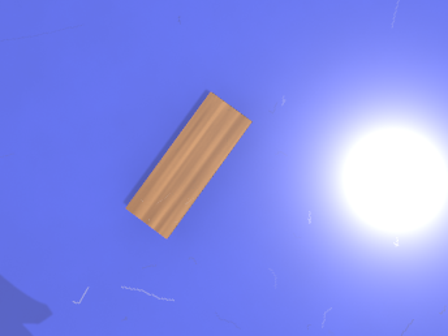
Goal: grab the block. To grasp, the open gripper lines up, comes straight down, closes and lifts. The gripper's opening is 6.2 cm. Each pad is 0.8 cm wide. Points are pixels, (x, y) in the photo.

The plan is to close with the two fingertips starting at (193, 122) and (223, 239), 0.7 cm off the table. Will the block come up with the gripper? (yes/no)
no
